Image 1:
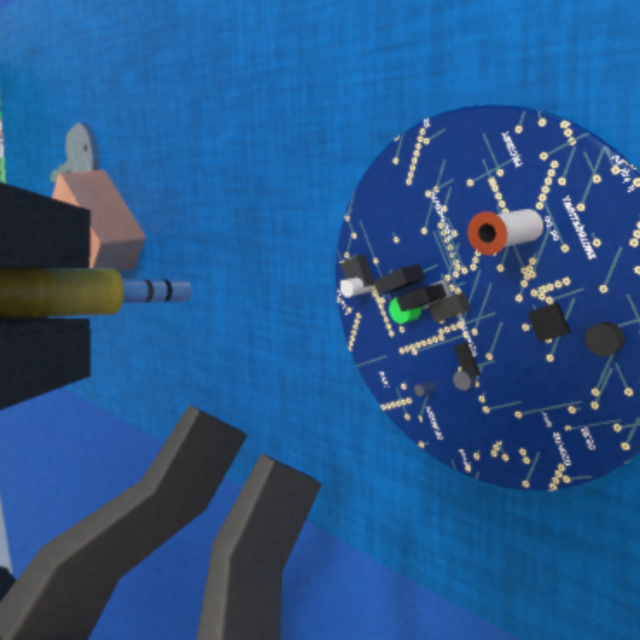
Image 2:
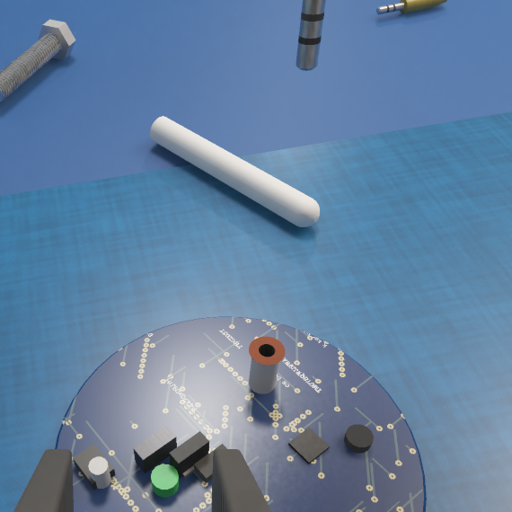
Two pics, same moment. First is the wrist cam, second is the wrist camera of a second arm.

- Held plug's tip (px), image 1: (187, 290)
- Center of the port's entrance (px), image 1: (487, 233)
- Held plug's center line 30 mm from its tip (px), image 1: (9, 292)
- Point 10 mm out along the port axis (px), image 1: (457, 239)
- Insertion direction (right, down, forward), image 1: [0.84, -0.15, 0.53]
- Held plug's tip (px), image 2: (306, 68)
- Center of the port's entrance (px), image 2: (266, 350)
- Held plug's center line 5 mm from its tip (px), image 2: (309, 36)
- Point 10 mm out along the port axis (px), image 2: (270, 326)
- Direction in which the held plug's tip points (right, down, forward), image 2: [0.05, 0.75, 0.65]
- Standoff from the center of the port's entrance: 77.4 mm
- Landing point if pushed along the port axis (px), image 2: (263, 350)
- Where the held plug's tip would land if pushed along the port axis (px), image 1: (483, 232)
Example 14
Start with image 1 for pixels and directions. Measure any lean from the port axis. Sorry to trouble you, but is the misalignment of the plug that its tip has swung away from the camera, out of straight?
Yes
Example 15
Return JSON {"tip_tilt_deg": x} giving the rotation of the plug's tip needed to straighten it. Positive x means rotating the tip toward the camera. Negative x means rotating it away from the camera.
{"tip_tilt_deg": 4.2}
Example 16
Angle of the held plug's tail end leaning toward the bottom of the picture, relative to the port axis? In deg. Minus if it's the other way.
-8.2
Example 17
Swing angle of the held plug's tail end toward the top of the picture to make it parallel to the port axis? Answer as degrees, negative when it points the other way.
-8.2
